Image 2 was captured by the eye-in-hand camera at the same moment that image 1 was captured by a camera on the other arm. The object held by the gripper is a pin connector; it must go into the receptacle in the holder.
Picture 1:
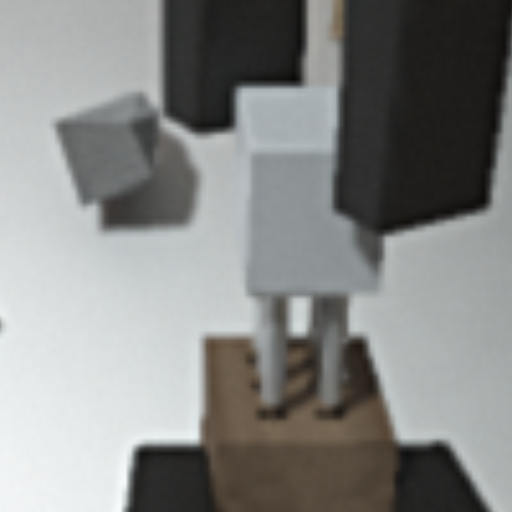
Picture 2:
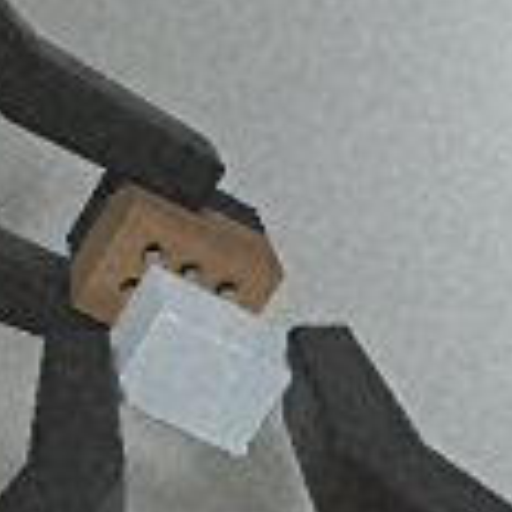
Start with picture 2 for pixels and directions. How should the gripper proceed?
It's lined up and straight, so slide it straight in.
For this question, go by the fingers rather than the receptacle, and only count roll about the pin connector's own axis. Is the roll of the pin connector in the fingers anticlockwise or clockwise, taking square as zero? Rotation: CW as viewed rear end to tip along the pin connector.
Clockwise
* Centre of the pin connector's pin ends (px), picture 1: [296, 371]
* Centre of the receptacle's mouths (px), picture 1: [295, 385]
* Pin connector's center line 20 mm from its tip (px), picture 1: [307, 161]
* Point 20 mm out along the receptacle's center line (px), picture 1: [306, 176]
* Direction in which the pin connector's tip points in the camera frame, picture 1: [-0.01, 0.93, 0.37]
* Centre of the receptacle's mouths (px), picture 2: [179, 291]
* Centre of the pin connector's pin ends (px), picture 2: [179, 295]
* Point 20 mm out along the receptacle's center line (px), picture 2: [197, 364]
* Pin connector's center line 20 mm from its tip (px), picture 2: [198, 369]
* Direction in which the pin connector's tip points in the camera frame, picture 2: [-0.01, -0.27, 0.96]
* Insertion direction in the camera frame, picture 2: [-0.01, -0.27, 0.96]
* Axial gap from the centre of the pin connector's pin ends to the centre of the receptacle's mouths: 1.4 mm
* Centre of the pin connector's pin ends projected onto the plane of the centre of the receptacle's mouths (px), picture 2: [178, 290]
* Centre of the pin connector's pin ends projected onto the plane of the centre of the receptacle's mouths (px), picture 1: [295, 385]
